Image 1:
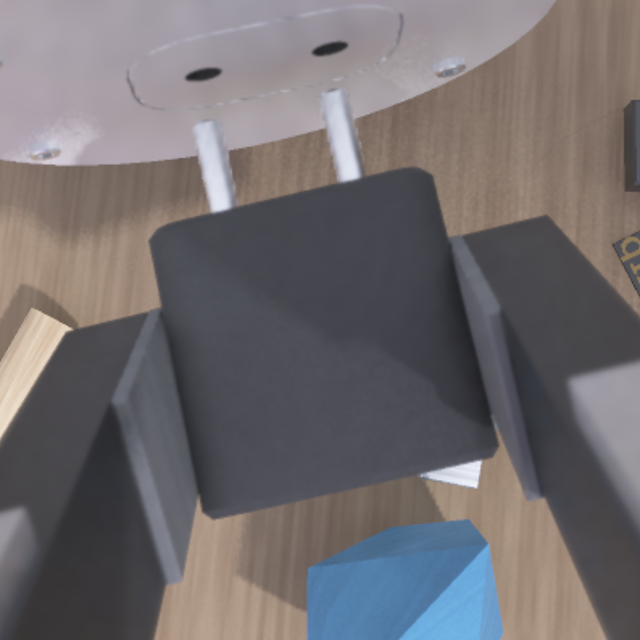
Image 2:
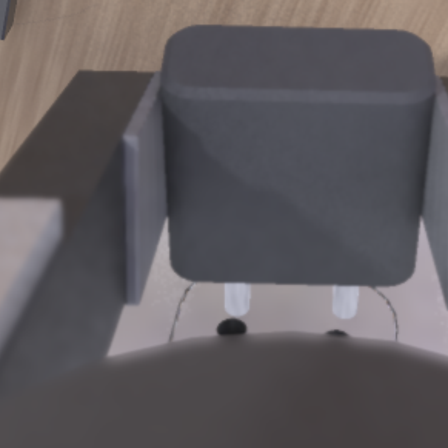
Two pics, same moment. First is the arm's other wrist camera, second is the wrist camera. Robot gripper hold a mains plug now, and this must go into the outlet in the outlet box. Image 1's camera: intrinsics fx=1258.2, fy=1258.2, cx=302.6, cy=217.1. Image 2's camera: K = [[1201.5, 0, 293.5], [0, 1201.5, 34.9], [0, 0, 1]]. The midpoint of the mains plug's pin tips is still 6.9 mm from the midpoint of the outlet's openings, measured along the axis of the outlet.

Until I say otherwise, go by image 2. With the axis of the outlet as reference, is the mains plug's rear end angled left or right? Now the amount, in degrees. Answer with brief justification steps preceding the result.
Tip at [290, 310]
50 mm back along its center line: [297, 86]
If it were straight, that would be at [297, 86]
The difference has a component of 0.0 px left
At about 6.54 px/mm, that's 0.0 / 6.54 = 0.0 mm
Its rear end leans asin(0.0 / 50) = 0° that way
Final answer: 0°
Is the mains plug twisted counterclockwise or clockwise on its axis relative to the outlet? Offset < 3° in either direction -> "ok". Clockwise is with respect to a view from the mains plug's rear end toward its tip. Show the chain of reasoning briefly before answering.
Across its tip, its midline runs from [225, 308] to [356, 311]
Matched to the outlet, that would run from [226, 302] to [356, 317]
So it's rolled about 6° counterclockwise
Final answer: counterclockwise
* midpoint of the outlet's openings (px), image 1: [266, 61]
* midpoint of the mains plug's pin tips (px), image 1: [269, 107]
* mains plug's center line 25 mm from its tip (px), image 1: [306, 273]
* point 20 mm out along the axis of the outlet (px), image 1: [295, 191]
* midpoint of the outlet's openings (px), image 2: [284, 335]
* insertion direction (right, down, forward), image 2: [-0.02, 0.82, 0.58]
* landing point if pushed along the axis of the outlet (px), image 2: [290, 336]
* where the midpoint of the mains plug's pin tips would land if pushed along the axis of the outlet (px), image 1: [259, 63]
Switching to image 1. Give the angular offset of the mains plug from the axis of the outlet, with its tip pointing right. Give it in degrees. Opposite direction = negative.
0
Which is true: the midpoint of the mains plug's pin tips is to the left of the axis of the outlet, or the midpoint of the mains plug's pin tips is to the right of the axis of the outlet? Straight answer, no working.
left
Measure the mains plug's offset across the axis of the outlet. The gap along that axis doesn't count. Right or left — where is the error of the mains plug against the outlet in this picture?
Left
